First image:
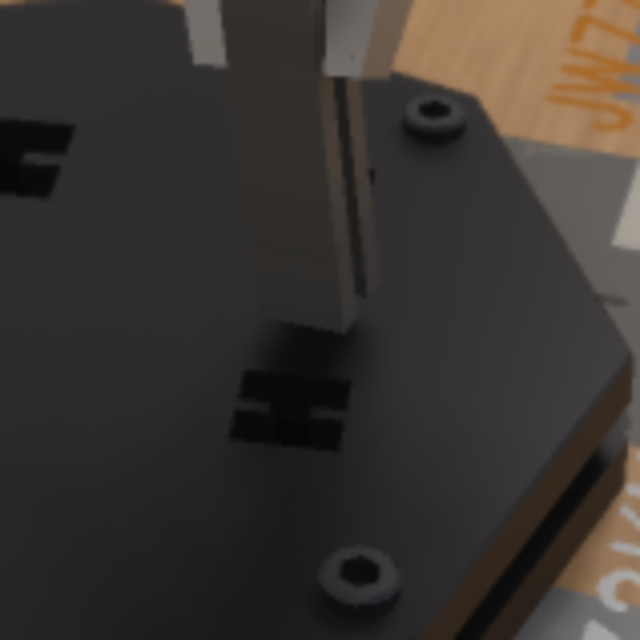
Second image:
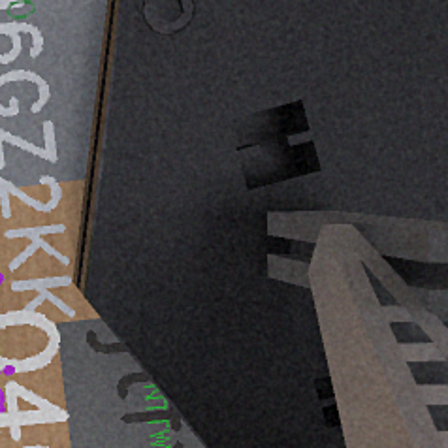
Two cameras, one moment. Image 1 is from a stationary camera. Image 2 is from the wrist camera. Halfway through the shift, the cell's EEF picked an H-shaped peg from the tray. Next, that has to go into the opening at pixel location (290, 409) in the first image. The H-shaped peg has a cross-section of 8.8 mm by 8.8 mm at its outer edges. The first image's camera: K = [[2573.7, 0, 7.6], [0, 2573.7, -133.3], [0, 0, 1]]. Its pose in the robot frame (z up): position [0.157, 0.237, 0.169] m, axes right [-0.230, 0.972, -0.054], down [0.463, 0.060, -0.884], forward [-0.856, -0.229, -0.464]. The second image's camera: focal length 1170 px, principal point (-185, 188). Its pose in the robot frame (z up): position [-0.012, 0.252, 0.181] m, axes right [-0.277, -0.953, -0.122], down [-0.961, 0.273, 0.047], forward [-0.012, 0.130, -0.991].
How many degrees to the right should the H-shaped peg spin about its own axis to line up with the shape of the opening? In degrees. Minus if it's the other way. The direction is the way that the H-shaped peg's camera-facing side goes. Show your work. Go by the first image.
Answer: Across its leading end, its midline runs from (276, 289) to (362, 305)
Matched to the opening, that would run from (273, 296) to (365, 298)
So it's rolled about 15° to the left
So: +15

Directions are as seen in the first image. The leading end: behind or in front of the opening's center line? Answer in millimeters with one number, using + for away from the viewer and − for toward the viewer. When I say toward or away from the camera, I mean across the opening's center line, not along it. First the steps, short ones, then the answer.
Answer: The first image: leading end at (319, 297), opening at (290, 409)
The second image: leading end at (300, 243), opening at (274, 145)
Let g be the gap along the axis, d the offset away from the first image's camera, and s the offset to the right in the first image
s ≈ 2.6 mm
In the first image it looks 10.5 mm out along the axis: 0.77 g + 0.64 d = 10.5
In the second image it looks 13.0 mm across the axis (down is positive): 0.9 d + 0.44 s = 13.0
Solving: g = 2.7 mm, d = 13.2 mm
So: +13.2

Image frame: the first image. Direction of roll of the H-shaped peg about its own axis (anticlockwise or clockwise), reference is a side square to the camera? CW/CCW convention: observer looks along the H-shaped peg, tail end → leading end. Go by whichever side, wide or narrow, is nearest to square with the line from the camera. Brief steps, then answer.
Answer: Across its leading end, its midline runs from (276, 289) to (362, 305)
Square to the camera, that would run from (272, 301) to (365, 293)
So it's rolled about 26° clockwise
So: clockwise

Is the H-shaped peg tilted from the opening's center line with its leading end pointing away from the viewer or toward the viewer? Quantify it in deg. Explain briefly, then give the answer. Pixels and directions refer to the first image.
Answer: Leading end at (319, 297)
30 mm back along its center line: (288, 24)
If it were straight, that would be at (319, 25)
The difference has a component of 2.2 px away from the viewer
At about 5.83 px/mm, that's 2.2 / 5.83 = 0.4 mm
Its tail end leans asin(0.4 / 30) = 1° that way, so its leading end points toward the viewer
So: toward, 1°

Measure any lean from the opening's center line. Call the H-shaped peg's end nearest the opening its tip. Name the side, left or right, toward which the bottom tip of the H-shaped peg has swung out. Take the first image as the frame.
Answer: right

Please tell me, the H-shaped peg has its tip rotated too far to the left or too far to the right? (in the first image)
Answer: Too far to the right.

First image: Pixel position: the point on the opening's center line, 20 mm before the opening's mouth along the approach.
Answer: (289, 229)

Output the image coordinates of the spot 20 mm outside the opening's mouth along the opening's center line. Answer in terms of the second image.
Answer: (319, 147)

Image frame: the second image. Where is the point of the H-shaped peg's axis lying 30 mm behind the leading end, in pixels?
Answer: (406, 263)

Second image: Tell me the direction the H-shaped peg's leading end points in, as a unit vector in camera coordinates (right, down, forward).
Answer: [0.03, -0.02, 1.00]

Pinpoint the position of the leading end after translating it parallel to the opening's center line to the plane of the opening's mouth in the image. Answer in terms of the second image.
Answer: (295, 242)

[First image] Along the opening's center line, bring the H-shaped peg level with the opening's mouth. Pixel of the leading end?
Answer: (319, 319)

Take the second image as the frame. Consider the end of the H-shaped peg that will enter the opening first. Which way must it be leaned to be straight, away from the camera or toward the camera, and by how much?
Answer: Away from the camera, 5°

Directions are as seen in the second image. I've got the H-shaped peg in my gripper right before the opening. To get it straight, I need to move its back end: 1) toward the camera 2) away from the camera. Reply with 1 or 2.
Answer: 1
